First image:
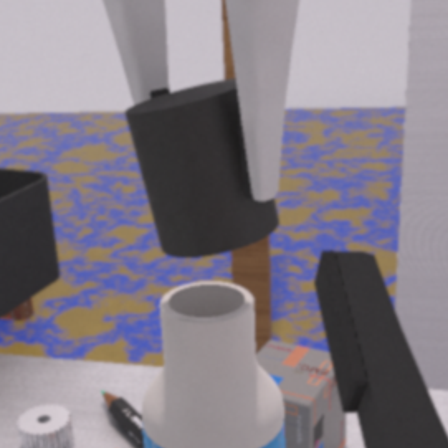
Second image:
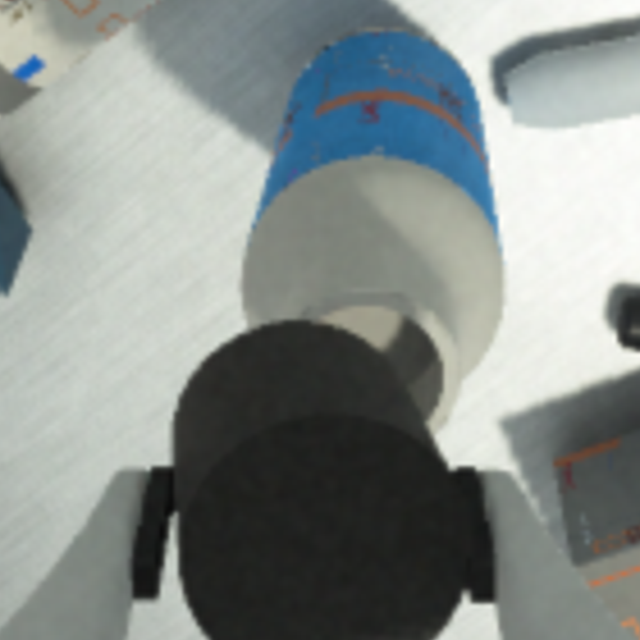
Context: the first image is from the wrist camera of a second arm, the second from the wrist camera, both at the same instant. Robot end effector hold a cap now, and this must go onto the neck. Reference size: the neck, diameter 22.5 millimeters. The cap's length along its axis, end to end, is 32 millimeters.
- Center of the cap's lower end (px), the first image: (219, 235)
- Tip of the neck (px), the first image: (206, 300)
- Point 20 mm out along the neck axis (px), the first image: (202, 221)
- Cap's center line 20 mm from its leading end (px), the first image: (199, 148)
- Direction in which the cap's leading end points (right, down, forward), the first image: [0.25, 0.92, 0.31]
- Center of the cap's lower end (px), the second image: (294, 438)
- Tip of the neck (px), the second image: (366, 377)
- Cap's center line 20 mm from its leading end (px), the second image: (313, 507)
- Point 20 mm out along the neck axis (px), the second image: (361, 451)
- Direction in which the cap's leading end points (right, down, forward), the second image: [-0.09, -0.26, 0.96]
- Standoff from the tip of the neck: 18.8 mm
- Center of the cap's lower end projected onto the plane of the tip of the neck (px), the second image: (304, 370)
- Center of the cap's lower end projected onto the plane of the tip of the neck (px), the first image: (223, 310)
